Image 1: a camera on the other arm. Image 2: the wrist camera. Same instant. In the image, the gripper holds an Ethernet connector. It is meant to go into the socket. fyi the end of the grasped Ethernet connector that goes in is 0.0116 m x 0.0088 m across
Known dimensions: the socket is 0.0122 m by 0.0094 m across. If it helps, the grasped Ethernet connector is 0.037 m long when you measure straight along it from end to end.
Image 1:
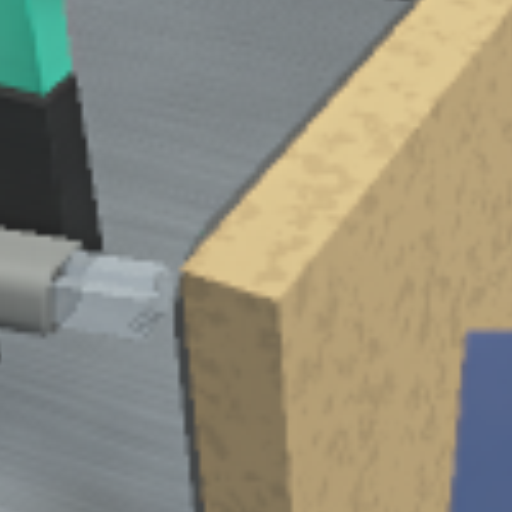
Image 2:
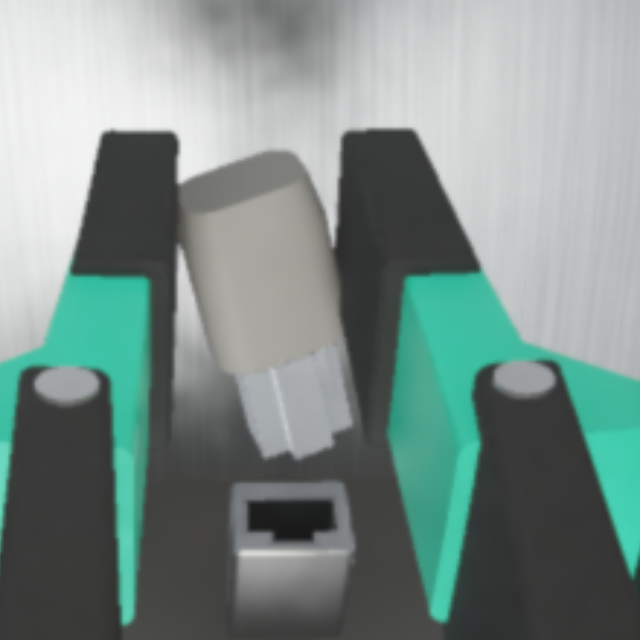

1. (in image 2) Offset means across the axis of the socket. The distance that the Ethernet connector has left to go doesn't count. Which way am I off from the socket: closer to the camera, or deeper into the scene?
Closer to the camera.
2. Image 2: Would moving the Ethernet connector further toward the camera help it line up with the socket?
No
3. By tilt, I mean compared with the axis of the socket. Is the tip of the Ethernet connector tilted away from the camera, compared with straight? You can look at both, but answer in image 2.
Yes
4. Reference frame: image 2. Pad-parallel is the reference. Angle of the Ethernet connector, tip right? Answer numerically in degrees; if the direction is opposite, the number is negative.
13.9
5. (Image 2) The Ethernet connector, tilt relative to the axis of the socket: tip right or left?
Right
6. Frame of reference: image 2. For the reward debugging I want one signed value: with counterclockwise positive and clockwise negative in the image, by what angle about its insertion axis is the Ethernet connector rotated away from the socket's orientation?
15.0°
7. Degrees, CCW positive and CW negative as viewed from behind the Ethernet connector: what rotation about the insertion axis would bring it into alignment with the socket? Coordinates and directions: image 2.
-15.0°
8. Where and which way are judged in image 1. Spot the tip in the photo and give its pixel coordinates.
[159, 304]
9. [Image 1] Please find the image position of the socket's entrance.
[275, 367]
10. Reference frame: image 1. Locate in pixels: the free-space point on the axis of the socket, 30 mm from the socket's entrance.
[107, 311]
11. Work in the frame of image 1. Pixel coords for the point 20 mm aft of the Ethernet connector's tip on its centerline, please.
[36, 284]
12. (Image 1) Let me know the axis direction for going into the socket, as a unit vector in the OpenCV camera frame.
[0.88, 0.19, -0.44]
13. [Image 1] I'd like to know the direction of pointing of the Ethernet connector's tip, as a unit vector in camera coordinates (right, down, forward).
[0.97, 0.12, -0.22]
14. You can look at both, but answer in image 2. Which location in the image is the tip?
[300, 428]
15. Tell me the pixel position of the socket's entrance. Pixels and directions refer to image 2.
[291, 515]
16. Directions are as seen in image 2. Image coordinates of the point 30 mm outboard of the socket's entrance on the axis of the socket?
[306, 339]
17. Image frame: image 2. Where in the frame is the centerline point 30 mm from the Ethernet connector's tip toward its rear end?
[253, 234]
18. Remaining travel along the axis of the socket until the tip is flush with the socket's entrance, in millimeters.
19.7 mm
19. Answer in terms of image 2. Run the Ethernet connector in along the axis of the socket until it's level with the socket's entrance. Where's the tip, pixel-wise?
[290, 541]
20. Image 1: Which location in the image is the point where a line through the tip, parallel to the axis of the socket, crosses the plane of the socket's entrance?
[272, 341]
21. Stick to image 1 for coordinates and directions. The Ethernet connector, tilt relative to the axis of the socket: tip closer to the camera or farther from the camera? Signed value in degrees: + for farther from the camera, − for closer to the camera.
11.5
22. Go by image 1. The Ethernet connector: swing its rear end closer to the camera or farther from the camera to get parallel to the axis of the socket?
Farther
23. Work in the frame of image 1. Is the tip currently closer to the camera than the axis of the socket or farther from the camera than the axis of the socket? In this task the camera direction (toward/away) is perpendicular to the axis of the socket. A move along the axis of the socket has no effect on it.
Closer
